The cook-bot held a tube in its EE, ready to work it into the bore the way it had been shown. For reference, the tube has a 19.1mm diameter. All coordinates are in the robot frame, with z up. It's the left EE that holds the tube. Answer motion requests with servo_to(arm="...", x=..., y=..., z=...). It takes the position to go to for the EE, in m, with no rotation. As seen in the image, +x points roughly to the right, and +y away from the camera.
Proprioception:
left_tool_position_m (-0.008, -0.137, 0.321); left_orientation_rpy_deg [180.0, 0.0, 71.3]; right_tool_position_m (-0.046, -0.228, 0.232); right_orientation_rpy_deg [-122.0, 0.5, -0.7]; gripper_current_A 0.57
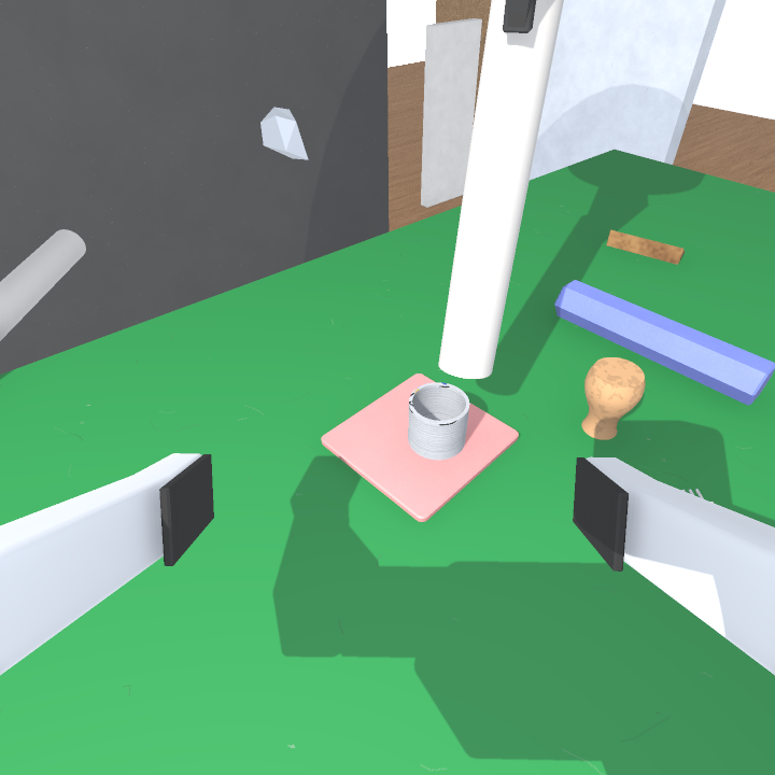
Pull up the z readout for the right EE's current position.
0.232
